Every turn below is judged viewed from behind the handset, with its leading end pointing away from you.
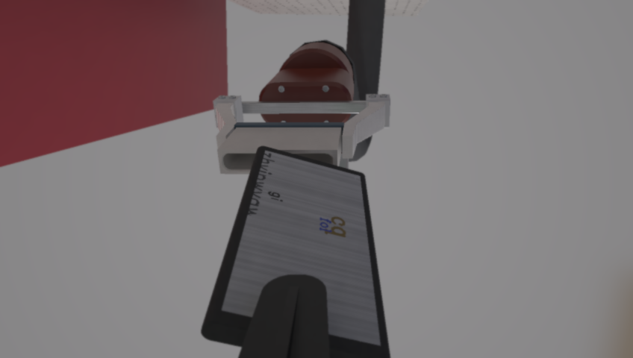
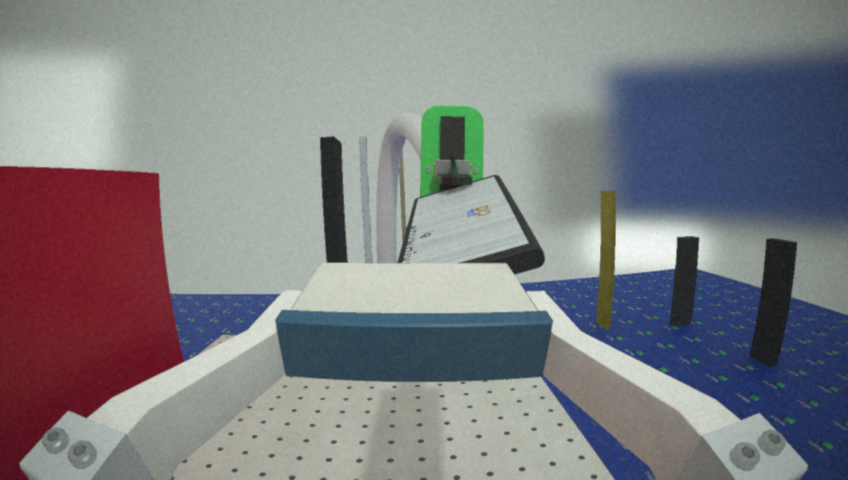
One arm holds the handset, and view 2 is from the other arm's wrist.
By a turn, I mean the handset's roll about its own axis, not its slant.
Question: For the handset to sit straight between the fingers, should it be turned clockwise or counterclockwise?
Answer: counterclockwise
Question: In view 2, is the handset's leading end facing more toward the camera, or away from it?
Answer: toward
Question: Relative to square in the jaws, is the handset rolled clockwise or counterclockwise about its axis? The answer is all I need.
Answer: clockwise
